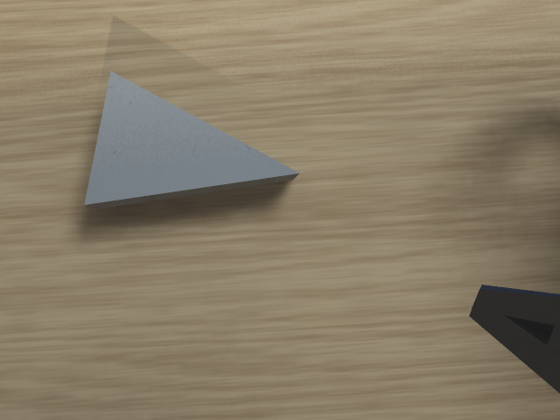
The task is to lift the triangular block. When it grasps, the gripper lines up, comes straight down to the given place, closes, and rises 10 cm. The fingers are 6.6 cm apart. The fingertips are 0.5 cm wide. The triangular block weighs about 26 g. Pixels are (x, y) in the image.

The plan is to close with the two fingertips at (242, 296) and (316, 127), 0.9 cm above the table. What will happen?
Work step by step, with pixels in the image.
Way in: clear.
The fingers overlap it by 0.9 cm from their tips.
Width at the pads: 0.1 cm
Once gripped, the pads press on it about 20° from head-on.
Weight: about 26 g
Center of mass: (167, 154), 4.5 cm horizontally from the middle of where it's gripped
The pads can hold that.
Answer: It's held firmly, and lifts cleanly.
